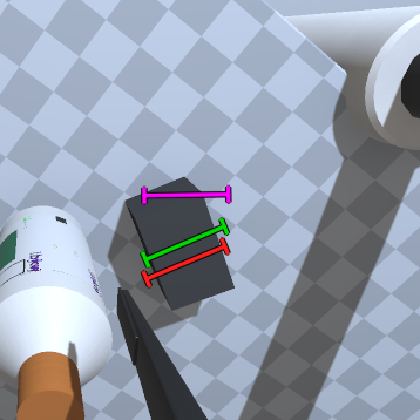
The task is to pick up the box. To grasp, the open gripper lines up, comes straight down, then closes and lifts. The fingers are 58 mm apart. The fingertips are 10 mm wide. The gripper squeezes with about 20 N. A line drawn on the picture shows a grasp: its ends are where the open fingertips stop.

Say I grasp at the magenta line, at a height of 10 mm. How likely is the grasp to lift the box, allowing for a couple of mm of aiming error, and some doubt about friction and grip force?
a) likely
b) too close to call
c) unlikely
c
